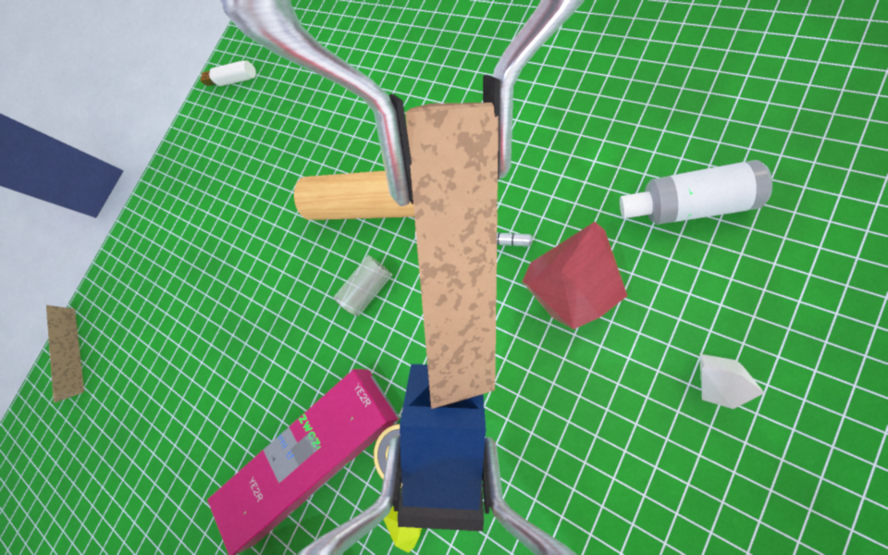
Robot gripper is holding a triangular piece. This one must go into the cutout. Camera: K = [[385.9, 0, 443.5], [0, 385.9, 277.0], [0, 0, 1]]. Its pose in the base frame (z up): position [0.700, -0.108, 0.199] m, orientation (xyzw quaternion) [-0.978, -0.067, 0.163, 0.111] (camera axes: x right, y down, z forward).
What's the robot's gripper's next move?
Tilt the triangular piece's rear end 4 deg to the right, pivoting on its tip. Roll it 21 deg clockwise, as seen from its rear end. Move the triangular piece 3.5 mm to the left and 0.7 mm toward the viewer. Then push it straight in.

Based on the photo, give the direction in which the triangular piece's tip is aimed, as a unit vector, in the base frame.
[-0.02, -0.77, -0.64]

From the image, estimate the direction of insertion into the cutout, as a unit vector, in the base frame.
[-0.07, -0.79, -0.61]

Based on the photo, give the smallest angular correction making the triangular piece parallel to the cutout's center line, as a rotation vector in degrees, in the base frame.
[-2, 2, -2]

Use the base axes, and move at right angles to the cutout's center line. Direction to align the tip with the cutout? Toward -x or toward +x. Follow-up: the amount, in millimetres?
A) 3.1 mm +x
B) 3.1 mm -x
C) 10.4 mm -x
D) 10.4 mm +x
B
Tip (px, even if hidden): (457, 388)
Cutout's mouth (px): (444, 393)
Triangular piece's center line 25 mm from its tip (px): (453, 311)
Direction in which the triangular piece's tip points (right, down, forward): [0.05, 0.89, 0.45]
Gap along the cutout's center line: 1.3 mm
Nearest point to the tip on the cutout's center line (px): (444, 389)
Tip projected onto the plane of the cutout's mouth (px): (457, 391)
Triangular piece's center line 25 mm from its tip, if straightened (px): (460, 310)
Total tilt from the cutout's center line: 4 deg
